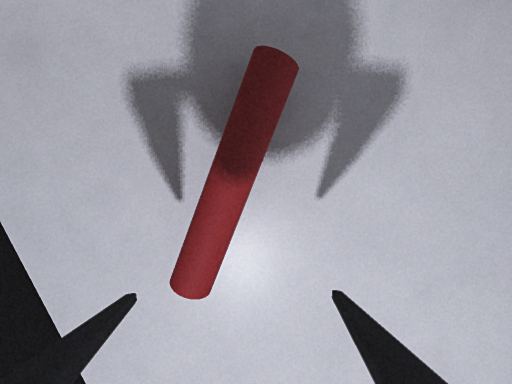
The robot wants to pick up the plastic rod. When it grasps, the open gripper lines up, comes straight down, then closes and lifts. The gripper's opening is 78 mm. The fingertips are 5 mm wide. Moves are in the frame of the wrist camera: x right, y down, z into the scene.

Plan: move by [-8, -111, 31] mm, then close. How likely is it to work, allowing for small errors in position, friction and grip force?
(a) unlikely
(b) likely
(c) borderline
a
